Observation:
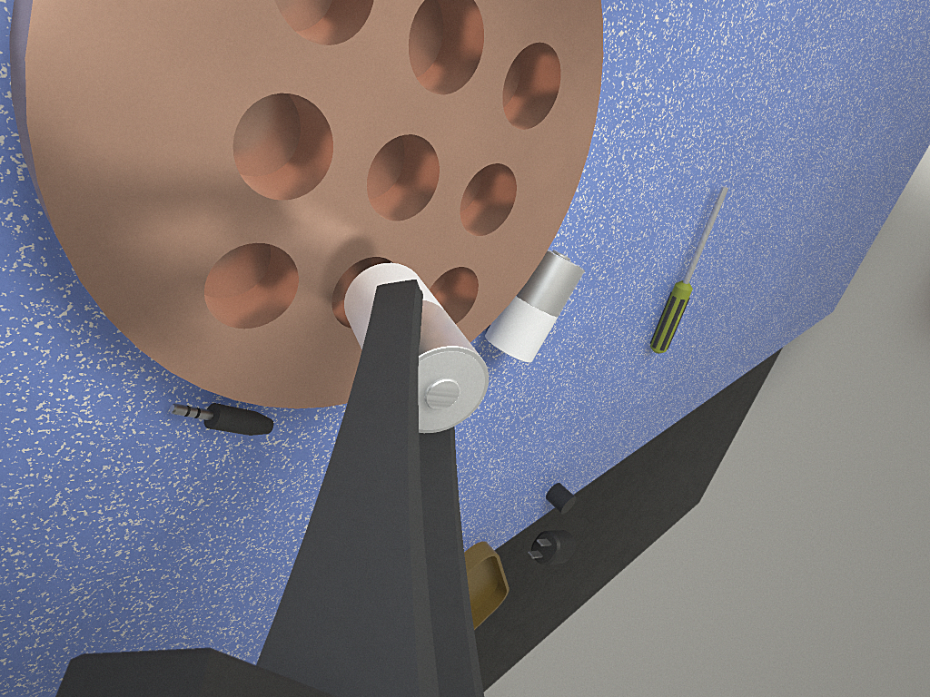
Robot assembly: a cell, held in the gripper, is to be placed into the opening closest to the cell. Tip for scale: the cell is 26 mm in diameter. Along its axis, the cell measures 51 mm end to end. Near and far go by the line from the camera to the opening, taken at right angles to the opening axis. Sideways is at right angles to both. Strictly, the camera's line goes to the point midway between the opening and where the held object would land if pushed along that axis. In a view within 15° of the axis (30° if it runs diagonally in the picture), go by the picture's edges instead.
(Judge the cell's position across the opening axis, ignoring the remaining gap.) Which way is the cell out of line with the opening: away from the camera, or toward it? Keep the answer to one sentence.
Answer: It is out of line toward the camera.

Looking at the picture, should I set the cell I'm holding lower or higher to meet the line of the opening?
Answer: lower

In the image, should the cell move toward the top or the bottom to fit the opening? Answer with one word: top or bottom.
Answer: bottom

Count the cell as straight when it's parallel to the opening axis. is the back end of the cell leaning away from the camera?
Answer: no

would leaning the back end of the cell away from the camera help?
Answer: yes

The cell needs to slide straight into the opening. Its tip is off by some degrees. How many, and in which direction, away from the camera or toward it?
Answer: 14 degrees, away from the camera.

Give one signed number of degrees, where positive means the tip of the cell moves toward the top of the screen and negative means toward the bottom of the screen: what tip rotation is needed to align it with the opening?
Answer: -10

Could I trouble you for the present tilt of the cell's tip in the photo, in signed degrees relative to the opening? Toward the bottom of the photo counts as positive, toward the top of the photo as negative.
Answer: -10°

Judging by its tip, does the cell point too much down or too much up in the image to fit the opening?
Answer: up
